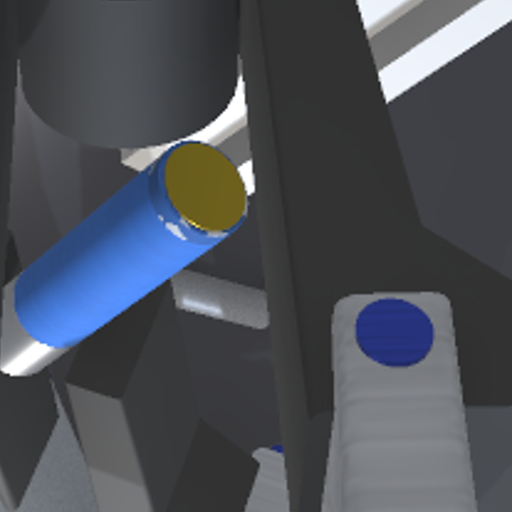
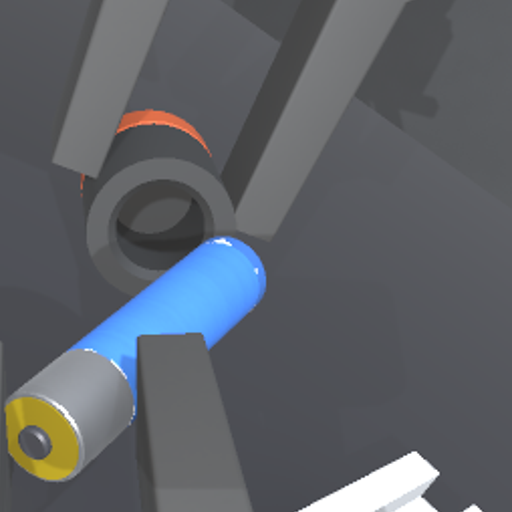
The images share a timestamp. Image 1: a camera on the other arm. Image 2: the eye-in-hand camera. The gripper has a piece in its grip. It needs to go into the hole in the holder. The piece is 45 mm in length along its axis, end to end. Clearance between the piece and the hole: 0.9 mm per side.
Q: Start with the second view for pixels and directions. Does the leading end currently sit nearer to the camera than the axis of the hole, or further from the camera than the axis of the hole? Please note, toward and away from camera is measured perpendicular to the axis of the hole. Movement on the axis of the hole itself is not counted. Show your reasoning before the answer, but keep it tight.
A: The second view: leading end at x=229, y=274, hole at x=161, y=231
The first view: leading end at x=206, y=186, hole at x=129, y=73
Let g be the gap along the axis, d the offset away from the second view's camera, and s the offset to the right in the second view
s ≈ 6.8 mm
In the second view it looks 7.5 mm out along the axis: 0.36 g + 0.93 d - 0.05 s = 7.5
In the first view it looks 11.4 mm out along the axis: 0.75 g - 0.5 d + 0.43 s = 11.4
Solving: g = 13.5 mm, d = 3.2 mm
Answer: further
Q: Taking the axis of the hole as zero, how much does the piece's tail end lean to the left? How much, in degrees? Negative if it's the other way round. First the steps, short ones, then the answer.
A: Leading end at x=229, y=274
30 mm back along its center line: x=109, y=378
If it were straight, that would be at x=270, y=382
The difference has a component of 152.9 px to the left
At about 9.33 px/mm, that's 152.9 / 9.33 = 16.4 mm
Its tail end leans asin(16.4 / 30) = 33° that way, so its leading end points to the right
Answer: 33
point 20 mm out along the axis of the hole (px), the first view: x=132, y=218
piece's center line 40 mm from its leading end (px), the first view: x=29, y=323
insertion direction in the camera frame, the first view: [0.00, -0.77, -0.64]
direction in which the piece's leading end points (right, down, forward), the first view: [0.51, -0.49, -0.71]
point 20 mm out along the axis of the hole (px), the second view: x=176, y=288
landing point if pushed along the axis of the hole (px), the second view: x=215, y=236
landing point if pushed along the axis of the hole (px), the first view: x=208, y=84
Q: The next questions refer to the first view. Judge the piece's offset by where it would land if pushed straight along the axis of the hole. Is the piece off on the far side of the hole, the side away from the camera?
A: No
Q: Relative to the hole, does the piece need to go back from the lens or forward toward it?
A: Back from the lens, 1.6 mm.
